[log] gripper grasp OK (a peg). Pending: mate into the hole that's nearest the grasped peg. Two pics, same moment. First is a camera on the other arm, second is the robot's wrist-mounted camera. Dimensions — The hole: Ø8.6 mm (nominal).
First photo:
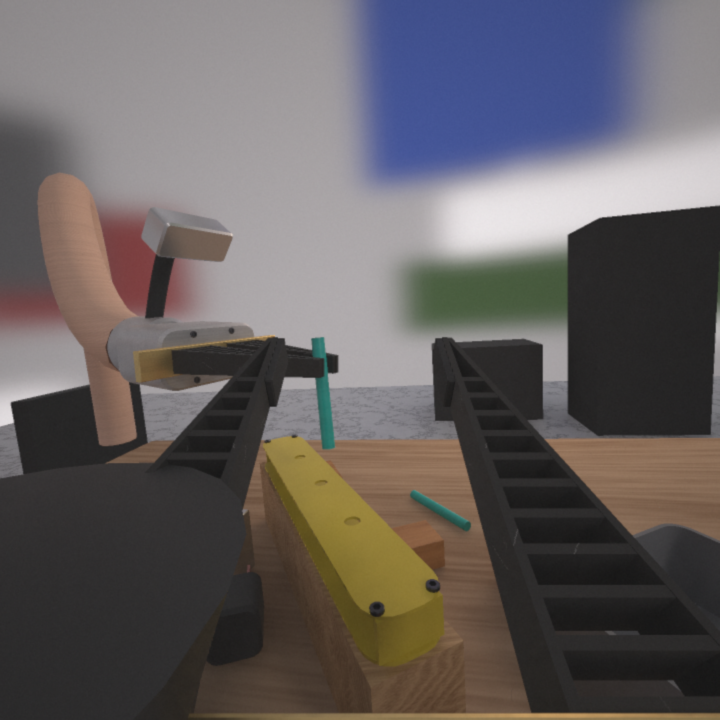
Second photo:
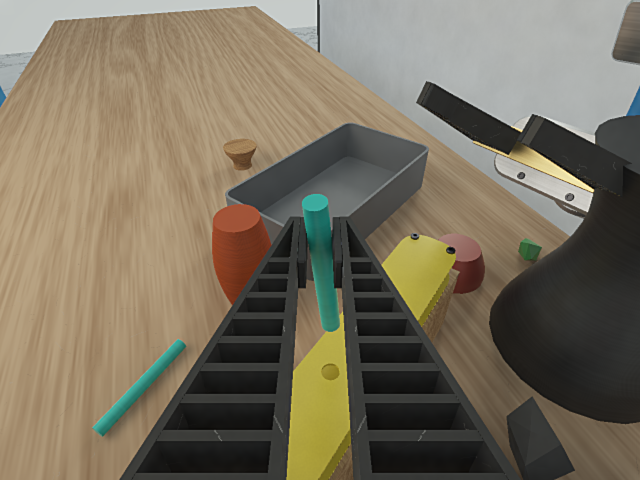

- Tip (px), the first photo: (328, 448)
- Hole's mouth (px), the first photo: (321, 482)
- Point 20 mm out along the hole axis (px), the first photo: (318, 453)
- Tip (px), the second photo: (330, 323)
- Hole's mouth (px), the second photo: (330, 371)
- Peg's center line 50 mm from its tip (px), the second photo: (320, 245)
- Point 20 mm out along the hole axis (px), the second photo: (331, 346)
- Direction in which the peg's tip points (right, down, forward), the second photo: [0.09, 0.70, 0.71]
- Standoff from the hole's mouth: 24.6 mm
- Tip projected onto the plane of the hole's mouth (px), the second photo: (330, 355)
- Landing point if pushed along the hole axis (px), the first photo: (331, 485)

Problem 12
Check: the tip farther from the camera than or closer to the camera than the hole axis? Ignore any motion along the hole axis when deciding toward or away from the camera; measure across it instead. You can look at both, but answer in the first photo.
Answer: Closer

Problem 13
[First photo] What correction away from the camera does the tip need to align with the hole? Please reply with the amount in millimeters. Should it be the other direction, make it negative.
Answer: 5.2

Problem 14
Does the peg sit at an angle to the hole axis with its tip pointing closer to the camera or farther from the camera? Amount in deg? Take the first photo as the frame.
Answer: Closer, 7 degrees

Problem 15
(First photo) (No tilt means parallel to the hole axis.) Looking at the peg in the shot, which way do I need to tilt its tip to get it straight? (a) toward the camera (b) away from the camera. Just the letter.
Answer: b

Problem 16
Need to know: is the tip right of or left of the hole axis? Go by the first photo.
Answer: Right

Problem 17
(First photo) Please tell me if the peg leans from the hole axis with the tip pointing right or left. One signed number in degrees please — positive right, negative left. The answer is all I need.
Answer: 1

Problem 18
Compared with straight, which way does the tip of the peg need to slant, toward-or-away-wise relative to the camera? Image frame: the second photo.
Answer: Toward the camera

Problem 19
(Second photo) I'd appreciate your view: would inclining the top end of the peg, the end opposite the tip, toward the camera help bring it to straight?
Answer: No
